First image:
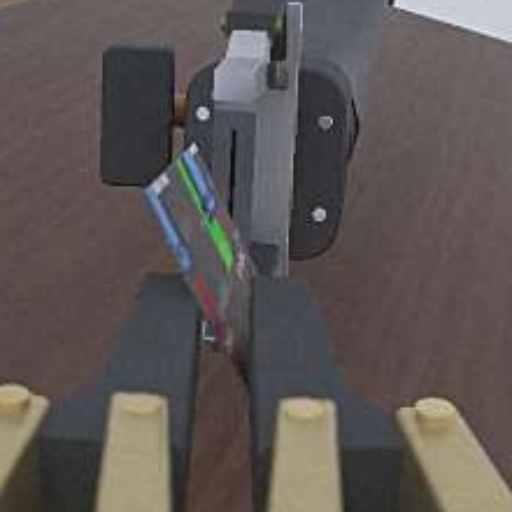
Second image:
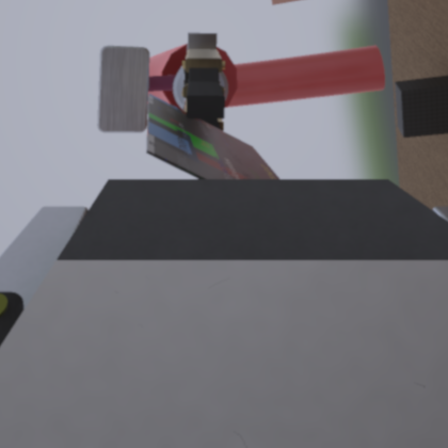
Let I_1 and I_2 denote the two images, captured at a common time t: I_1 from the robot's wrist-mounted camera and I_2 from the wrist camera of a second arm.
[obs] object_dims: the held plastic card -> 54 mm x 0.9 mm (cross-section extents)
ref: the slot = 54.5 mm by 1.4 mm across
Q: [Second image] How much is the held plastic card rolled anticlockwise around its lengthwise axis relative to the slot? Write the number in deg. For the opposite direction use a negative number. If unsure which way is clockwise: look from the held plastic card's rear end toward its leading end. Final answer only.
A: 28.4
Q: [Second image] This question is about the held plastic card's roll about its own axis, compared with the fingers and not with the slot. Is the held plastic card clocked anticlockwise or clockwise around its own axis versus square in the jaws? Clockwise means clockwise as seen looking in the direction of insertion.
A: Anticlockwise
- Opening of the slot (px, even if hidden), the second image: (248, 202)
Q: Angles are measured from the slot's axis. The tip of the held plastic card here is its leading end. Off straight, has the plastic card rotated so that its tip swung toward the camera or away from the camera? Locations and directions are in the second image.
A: Away from the camera
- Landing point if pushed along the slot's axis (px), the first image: (238, 228)
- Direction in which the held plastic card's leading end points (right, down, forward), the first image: [0.04, -0.05, 1.00]
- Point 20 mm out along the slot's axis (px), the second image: (239, 175)
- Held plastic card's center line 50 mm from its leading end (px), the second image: (213, 143)
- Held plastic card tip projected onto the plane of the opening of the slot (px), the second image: (247, 213)
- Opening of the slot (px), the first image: (229, 229)
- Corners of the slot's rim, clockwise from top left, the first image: (231, 132), (237, 132), (228, 319), (223, 319)
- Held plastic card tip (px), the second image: (242, 199)
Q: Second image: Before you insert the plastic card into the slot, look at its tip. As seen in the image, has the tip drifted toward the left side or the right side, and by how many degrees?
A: The right side, 5.1 degrees
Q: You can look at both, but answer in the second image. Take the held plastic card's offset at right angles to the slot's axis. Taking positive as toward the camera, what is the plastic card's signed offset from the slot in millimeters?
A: -2.2 mm
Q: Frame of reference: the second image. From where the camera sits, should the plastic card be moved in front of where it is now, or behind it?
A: in front
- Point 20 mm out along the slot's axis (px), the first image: (229, 252)
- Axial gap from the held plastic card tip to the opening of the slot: 8.6 mm
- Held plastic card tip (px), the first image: (239, 238)
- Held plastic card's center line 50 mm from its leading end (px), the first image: (230, 287)
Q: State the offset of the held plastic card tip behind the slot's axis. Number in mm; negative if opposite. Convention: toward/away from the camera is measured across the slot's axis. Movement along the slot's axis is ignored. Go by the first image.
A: -0.1
